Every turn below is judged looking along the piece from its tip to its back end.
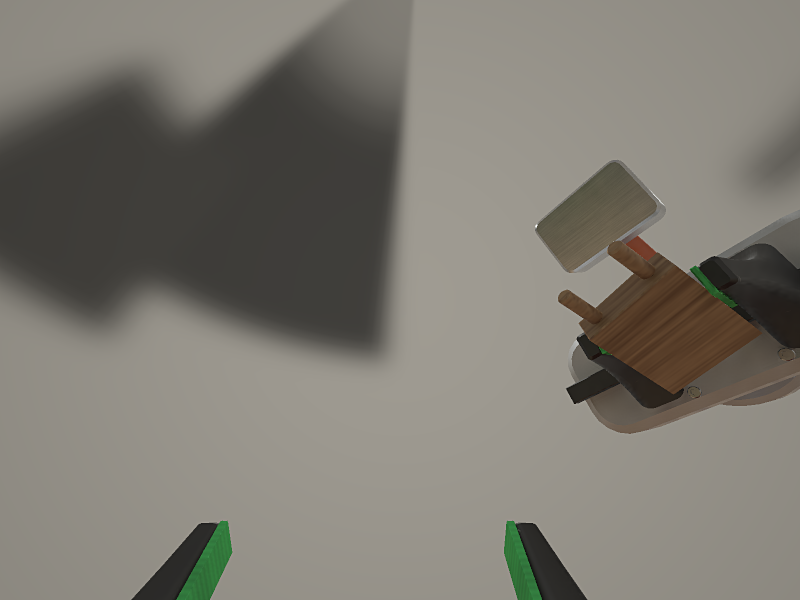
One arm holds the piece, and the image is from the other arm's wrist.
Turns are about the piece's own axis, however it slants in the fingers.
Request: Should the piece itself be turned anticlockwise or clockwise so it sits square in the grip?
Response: clockwise
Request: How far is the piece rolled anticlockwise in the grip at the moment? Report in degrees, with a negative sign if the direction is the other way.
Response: 11
